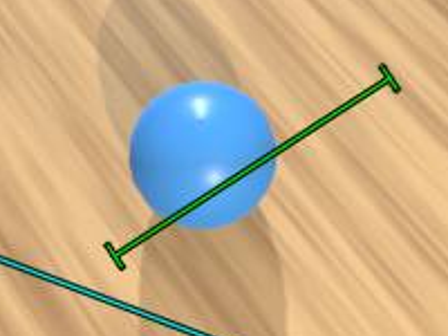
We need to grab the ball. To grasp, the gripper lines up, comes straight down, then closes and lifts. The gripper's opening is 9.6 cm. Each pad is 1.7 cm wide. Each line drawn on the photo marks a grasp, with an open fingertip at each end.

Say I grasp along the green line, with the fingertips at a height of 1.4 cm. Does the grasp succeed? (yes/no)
yes
